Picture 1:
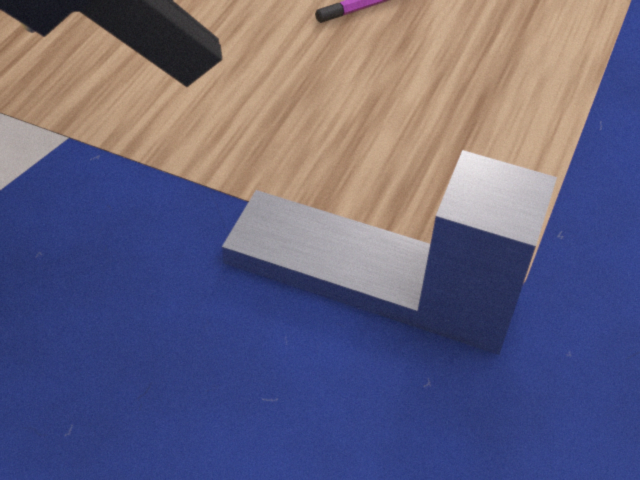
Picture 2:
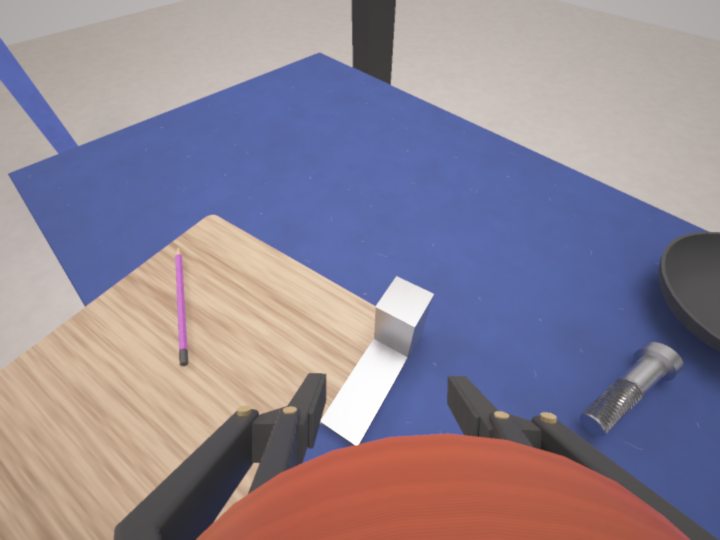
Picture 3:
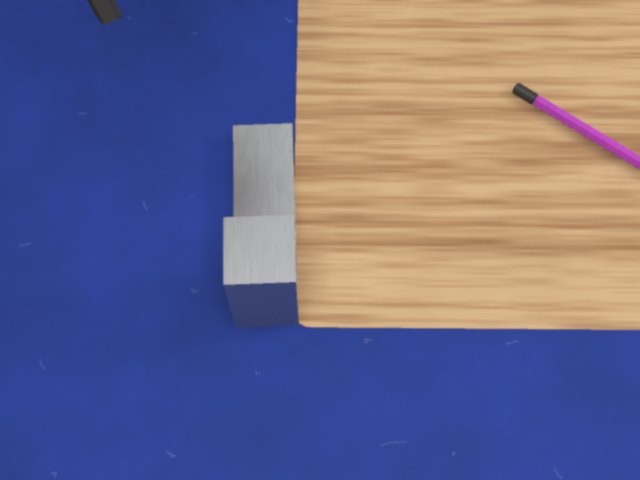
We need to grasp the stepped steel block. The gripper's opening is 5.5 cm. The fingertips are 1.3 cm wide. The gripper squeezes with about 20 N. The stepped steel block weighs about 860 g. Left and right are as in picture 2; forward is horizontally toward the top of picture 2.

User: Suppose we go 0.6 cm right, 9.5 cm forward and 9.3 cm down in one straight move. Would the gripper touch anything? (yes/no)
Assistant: yes
